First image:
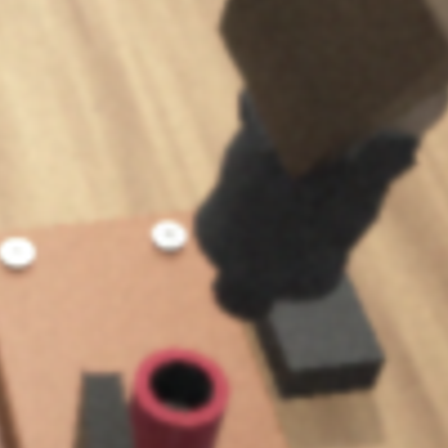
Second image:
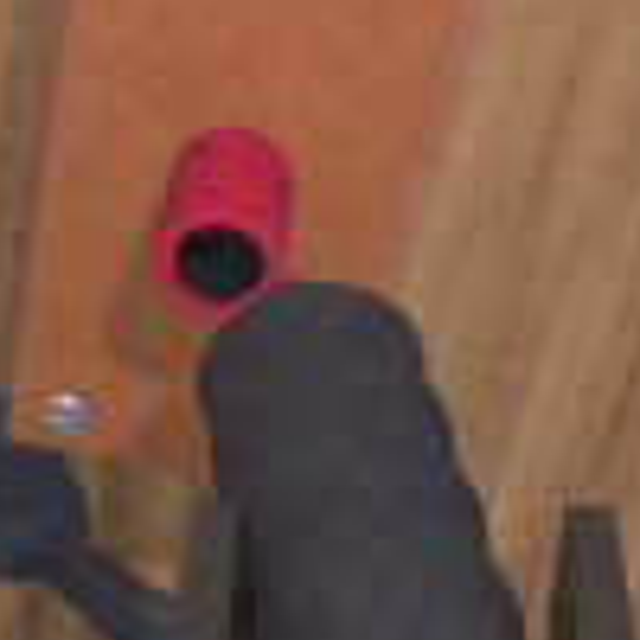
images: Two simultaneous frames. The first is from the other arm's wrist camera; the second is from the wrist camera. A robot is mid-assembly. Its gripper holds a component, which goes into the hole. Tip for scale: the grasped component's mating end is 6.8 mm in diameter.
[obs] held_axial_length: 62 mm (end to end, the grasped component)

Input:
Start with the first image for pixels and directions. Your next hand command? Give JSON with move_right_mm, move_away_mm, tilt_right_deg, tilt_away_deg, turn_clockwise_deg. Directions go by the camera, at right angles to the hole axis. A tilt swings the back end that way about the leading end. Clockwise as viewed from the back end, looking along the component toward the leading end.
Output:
{"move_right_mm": -3.6, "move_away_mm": -5.5, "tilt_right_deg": -10, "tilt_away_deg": -8, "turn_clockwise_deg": 0}
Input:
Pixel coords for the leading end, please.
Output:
(238, 302)
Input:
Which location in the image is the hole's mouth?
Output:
(181, 385)
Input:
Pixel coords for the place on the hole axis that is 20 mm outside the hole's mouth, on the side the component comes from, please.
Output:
(210, 262)
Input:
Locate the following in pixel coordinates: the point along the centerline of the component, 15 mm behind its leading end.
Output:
(293, 197)
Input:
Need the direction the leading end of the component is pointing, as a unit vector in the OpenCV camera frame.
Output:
[-0.21, 0.70, 0.68]
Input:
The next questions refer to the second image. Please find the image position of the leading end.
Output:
(291, 311)
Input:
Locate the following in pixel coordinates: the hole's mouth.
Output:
(218, 264)
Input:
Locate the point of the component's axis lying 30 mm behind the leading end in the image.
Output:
(372, 593)
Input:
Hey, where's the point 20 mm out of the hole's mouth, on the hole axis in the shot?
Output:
(191, 423)
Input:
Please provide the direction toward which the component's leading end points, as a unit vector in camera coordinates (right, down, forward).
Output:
[-0.17, -0.60, 0.78]
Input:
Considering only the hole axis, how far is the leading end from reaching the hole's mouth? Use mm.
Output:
9.1 mm
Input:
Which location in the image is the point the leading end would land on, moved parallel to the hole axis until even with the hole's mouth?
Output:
(298, 244)
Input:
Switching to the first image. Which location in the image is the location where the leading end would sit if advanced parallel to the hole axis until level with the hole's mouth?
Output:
(224, 355)
